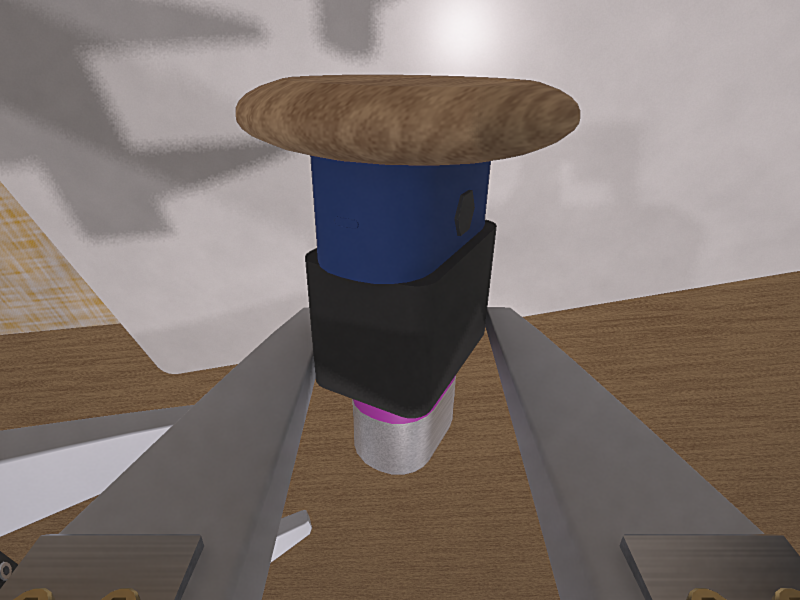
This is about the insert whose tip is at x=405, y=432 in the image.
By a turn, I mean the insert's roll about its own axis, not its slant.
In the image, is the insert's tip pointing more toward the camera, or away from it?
away

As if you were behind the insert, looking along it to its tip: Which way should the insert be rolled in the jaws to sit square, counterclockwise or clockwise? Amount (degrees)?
counterclockwise, 28°

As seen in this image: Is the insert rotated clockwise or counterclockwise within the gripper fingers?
clockwise

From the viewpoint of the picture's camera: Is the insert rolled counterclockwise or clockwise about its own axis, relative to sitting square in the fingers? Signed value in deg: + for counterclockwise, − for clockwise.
-28
